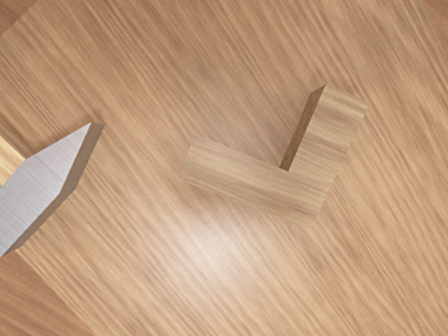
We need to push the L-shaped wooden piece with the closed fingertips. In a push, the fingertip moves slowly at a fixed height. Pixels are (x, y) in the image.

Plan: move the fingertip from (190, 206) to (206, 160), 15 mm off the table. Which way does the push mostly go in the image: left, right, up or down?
up

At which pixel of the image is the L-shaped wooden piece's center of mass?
(276, 165)

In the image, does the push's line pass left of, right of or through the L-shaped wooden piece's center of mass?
Left of it

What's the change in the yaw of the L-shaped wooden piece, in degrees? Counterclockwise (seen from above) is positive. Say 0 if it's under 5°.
-19
